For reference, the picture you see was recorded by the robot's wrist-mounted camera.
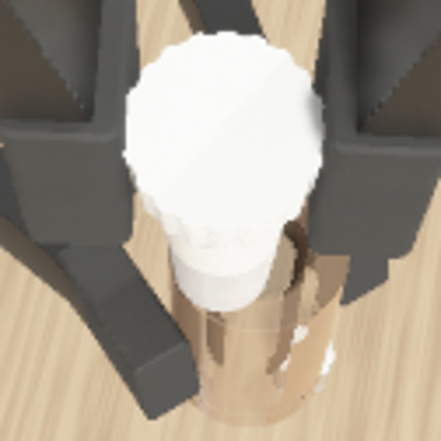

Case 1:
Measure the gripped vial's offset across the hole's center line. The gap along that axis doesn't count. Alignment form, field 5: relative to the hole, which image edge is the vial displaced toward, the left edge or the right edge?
Left edge
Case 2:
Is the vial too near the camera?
Yes
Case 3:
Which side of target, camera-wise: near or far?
Near.
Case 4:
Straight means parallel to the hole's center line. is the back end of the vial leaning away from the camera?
no
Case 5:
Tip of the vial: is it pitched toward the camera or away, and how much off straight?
Away, 14°
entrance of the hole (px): (259, 244)
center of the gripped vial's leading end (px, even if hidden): (221, 264)
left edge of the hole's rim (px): (209, 241)
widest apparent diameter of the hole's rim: 100 px
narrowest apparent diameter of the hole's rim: 93 px
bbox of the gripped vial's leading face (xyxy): [179, 222, 264, 307]
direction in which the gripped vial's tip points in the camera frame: [0.00, 0.20, 0.98]
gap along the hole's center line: 7.8 mm
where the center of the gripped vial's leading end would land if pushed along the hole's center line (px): (220, 282)
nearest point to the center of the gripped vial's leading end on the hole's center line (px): (261, 226)
